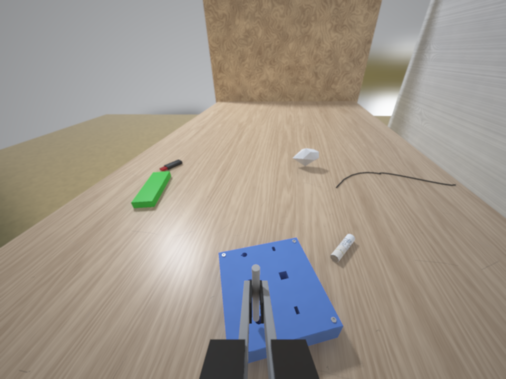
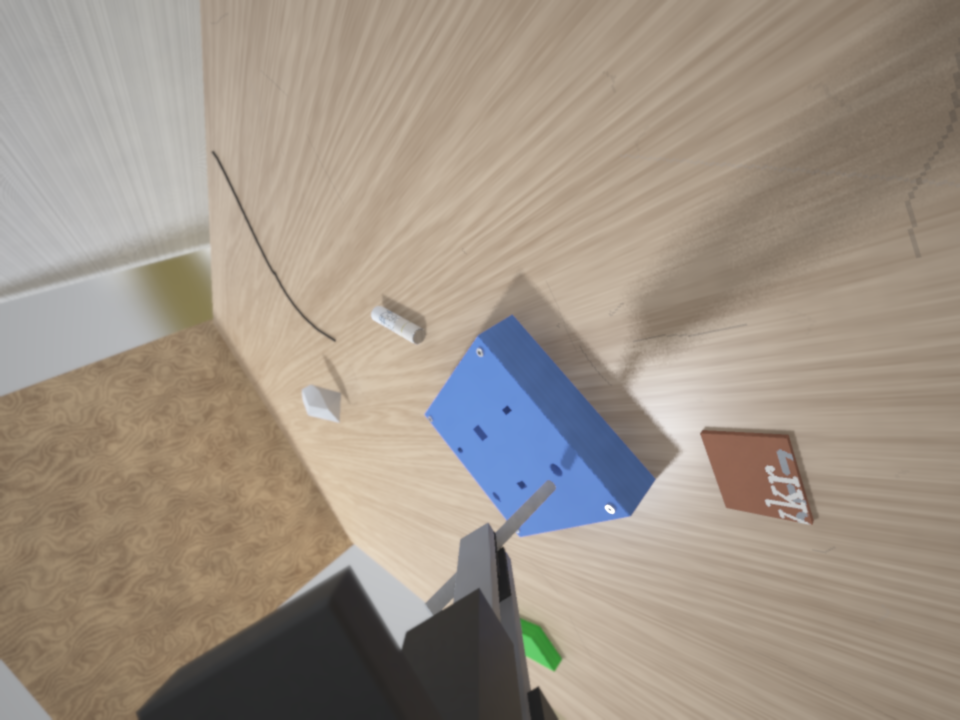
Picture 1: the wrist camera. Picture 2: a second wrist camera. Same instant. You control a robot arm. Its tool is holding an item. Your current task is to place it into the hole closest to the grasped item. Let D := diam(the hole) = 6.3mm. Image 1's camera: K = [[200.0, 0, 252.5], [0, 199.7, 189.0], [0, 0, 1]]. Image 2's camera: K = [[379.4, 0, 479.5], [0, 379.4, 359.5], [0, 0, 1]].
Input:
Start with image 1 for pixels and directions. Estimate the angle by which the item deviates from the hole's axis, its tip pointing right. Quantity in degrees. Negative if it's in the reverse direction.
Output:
-1
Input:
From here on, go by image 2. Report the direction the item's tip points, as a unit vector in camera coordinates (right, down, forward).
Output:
[0.71, -0.44, 0.56]
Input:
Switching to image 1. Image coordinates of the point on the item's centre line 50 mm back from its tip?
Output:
[255, 282]
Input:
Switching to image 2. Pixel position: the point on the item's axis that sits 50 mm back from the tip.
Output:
[463, 575]
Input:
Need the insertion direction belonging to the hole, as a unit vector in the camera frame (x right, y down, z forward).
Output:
[0.69, -0.46, 0.56]
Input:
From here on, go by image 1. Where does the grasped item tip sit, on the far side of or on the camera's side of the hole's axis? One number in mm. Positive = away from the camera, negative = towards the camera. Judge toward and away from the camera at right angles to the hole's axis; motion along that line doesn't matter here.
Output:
-1.6
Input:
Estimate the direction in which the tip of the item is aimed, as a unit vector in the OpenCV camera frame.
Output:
[0.01, 0.83, 0.56]
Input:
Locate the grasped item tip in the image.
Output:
[256, 318]
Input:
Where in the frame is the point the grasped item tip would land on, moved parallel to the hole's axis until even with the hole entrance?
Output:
[256, 322]
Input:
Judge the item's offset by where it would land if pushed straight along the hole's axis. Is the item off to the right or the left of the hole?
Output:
It's off to the left.
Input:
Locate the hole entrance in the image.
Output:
[258, 319]
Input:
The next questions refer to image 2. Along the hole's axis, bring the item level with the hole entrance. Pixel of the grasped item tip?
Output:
[561, 474]
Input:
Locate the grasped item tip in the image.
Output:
[551, 484]
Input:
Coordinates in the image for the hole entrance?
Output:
[555, 470]
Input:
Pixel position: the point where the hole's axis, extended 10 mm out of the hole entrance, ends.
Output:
[542, 485]
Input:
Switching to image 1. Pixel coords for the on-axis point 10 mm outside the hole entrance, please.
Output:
[258, 314]
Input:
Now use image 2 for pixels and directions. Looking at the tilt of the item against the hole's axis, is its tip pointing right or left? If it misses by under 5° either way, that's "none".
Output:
none
